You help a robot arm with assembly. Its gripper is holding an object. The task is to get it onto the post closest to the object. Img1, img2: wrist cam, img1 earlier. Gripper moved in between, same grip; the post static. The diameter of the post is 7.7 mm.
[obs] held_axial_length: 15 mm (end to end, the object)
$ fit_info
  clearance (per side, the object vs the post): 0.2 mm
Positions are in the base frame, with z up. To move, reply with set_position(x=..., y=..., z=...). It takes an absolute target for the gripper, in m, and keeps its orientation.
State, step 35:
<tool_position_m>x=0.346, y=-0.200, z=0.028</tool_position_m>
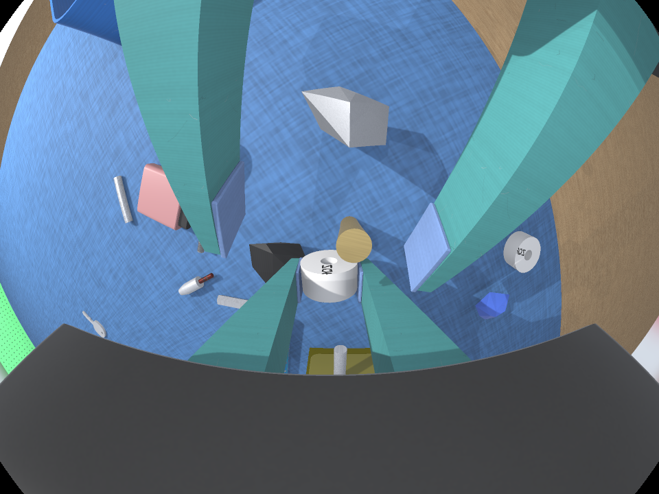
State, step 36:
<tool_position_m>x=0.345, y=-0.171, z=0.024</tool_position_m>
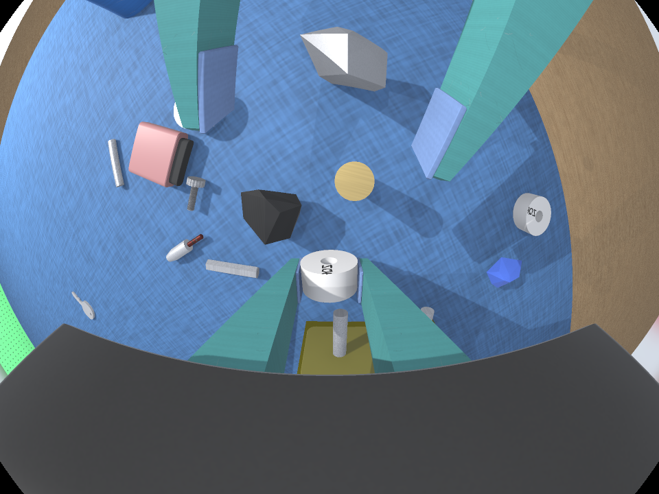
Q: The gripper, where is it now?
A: x=0.345, y=-0.171, z=0.024
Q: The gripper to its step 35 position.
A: set_position(x=0.346, y=-0.200, z=0.028)
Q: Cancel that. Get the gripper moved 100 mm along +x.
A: set_position(x=0.445, y=-0.171, z=0.024)
